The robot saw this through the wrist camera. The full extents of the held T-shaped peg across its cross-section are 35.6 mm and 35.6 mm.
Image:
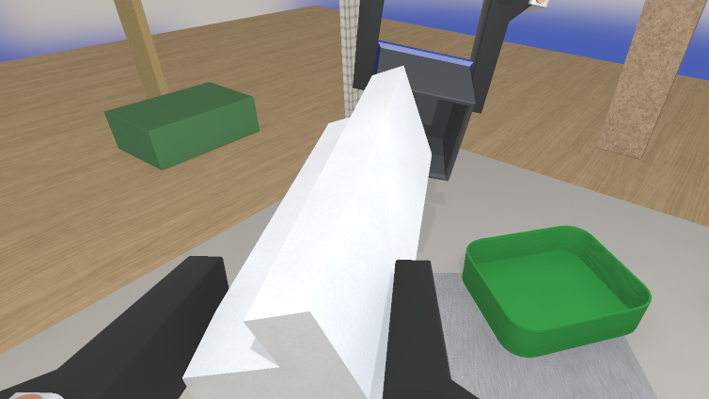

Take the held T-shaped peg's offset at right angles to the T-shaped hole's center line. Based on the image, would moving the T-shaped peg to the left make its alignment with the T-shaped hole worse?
Yes
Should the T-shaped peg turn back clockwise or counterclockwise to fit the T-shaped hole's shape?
clockwise
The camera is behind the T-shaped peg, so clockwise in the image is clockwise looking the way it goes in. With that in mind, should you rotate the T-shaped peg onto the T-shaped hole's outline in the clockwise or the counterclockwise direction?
Rotate it in the clockwise direction.
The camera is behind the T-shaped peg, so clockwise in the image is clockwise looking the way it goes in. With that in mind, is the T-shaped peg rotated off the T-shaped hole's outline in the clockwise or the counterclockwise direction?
It's rotated off in the counterclockwise direction.
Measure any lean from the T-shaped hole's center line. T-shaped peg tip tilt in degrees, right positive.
6
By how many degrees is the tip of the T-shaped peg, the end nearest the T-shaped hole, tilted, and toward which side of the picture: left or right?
6° to the right
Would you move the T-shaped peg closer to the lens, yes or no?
No
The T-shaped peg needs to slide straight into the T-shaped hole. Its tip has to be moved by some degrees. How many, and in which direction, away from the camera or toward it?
7 degrees, toward the camera.
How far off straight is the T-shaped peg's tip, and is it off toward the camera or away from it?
7°, away from the camera
